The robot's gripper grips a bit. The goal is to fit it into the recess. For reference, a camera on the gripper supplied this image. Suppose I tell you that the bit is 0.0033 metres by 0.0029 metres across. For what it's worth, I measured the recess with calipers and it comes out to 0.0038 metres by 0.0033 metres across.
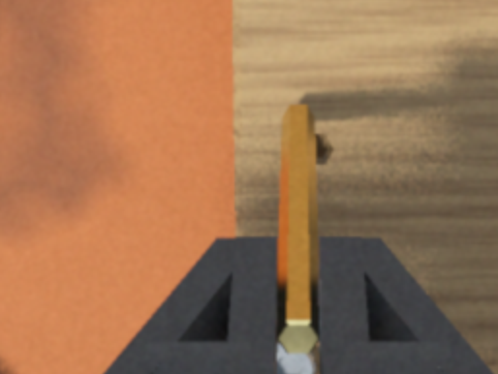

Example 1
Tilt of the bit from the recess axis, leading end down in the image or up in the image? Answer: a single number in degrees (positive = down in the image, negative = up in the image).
-13
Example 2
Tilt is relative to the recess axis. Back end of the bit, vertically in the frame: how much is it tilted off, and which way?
13°, down
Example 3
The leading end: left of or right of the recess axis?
Left
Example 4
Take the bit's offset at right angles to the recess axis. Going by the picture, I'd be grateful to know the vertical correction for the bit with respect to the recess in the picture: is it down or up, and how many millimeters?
Down, 3.8 mm
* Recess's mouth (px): [316, 149]
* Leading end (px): [298, 116]
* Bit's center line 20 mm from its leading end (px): [298, 205]
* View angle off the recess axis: 11°
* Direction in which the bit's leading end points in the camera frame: [0.00, -0.50, 0.86]
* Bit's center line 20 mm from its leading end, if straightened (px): [304, 154]
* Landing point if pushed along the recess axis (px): [297, 113]
